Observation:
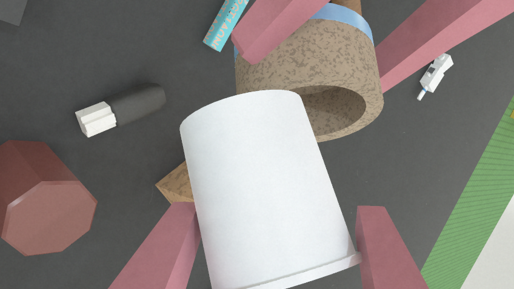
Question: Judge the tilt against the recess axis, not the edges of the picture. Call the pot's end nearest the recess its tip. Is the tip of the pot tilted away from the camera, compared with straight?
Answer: No
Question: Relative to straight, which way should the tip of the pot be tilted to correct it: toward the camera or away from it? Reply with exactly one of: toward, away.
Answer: away
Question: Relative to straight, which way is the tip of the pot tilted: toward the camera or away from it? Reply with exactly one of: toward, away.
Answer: toward
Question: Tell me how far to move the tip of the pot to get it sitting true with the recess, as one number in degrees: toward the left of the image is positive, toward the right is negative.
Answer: -11°
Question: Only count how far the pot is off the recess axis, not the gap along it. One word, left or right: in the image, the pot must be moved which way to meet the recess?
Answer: right
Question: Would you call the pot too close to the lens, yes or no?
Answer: Yes
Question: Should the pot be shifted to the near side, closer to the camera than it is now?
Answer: No
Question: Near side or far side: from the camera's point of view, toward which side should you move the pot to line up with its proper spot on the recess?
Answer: Far side
